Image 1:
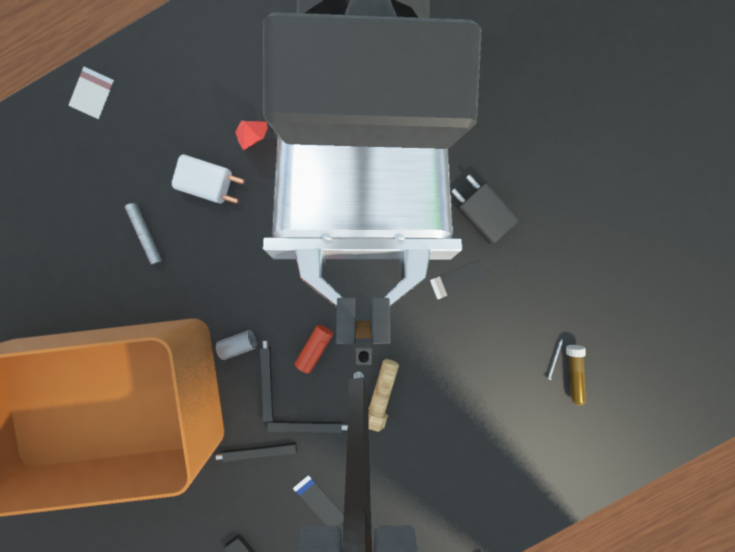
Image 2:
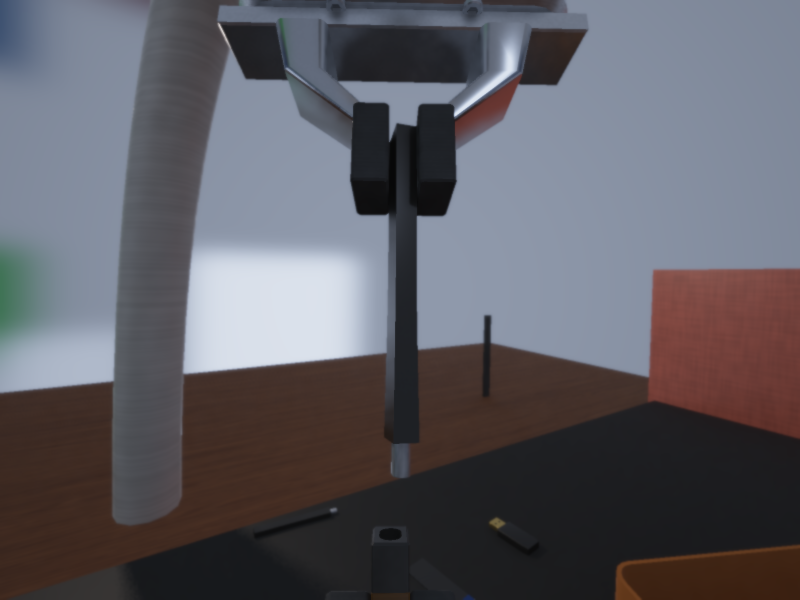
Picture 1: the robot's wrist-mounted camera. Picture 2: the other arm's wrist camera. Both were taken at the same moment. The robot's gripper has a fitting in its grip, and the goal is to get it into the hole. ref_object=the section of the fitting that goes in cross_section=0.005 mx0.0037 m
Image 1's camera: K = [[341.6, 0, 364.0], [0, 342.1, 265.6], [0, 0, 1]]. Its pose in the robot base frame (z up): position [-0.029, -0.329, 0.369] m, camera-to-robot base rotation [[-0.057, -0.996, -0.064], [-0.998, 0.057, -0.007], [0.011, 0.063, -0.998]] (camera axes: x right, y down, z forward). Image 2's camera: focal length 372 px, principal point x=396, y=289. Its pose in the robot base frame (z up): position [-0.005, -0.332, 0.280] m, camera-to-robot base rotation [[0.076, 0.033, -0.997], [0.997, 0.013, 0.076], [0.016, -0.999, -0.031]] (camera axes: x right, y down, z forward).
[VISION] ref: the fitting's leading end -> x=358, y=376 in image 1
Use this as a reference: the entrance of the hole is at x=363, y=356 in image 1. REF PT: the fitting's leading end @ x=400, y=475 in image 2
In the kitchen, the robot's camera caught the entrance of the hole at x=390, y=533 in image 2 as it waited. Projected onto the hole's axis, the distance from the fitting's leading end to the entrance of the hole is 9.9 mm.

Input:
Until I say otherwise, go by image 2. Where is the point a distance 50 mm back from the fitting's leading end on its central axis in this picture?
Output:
x=401, y=246

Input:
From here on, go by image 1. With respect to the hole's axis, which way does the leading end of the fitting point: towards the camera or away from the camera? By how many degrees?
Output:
towards, 1 degree

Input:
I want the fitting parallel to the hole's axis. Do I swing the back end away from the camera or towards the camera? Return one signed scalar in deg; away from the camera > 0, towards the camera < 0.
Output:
-1

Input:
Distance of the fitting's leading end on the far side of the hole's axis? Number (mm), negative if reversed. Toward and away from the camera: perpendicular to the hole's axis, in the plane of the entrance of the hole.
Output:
2.4

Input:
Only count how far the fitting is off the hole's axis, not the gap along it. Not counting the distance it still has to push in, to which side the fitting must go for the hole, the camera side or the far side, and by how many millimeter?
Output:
To the camera side, 2.4 mm.

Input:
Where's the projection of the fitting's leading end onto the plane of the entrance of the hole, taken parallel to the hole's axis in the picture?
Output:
x=358, y=361

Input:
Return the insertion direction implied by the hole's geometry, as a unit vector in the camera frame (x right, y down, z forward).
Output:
[-0.02, -0.32, 0.95]

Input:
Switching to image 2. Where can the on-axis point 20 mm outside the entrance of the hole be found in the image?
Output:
x=390, y=424

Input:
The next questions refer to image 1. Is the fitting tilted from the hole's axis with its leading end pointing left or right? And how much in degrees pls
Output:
right, 1 degree

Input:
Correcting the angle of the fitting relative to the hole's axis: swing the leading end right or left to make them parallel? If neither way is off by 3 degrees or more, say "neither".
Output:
neither

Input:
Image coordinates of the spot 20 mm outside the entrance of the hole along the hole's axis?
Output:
x=364, y=388

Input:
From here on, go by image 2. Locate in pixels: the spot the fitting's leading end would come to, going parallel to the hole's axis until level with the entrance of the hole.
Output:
x=400, y=528

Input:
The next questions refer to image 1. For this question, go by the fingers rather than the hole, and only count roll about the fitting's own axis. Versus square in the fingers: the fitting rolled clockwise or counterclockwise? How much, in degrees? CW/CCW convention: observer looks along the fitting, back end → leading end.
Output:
counterclockwise, 13 degrees

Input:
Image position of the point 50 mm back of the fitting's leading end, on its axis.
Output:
x=358, y=504
